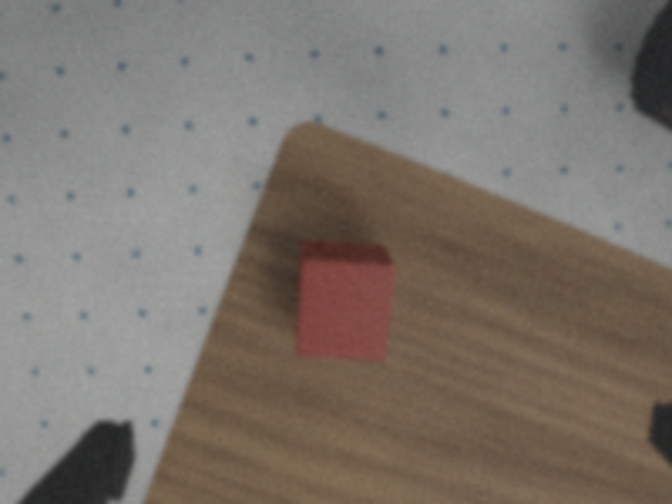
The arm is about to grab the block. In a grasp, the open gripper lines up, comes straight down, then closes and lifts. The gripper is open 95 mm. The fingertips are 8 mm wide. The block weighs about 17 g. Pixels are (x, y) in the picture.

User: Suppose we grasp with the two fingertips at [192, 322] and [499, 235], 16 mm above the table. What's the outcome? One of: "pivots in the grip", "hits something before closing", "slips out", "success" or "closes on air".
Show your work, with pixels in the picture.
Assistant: Way in: clear.
The fingers overlap it by 9 mm from their tips.
Width at the pads: 29 mm
Once gripped, the pads press on it about 10° from head-on.
Weight: about 17 g
Center of mass: [342, 298], 7 mm horizontally from the middle of where it's gripped
The pads can hold that.
Answer: success
